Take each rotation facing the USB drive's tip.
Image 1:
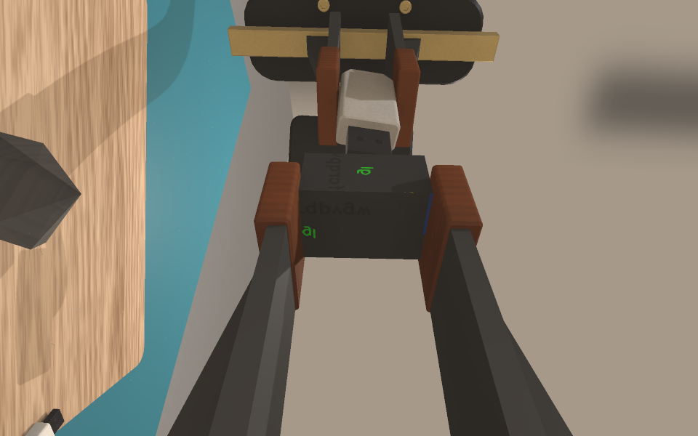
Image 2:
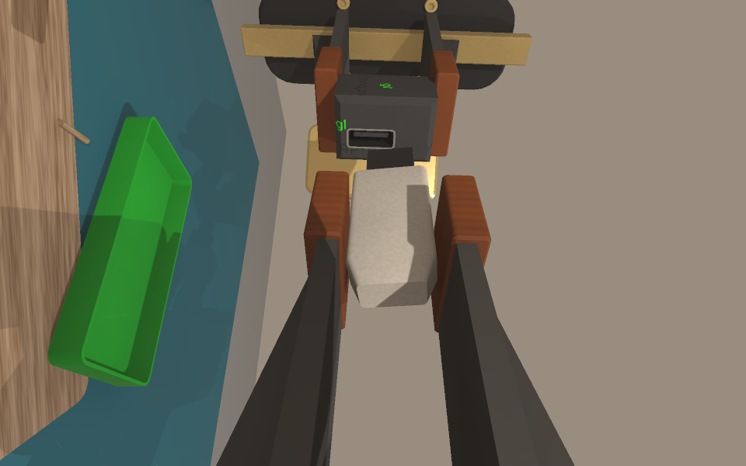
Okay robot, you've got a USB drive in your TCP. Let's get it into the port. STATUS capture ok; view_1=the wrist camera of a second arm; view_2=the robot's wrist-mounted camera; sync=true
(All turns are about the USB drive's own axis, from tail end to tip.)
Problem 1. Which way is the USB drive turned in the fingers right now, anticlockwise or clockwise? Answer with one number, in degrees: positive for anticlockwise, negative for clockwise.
-8
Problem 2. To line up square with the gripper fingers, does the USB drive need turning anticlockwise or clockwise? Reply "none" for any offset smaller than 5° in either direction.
Anticlockwise
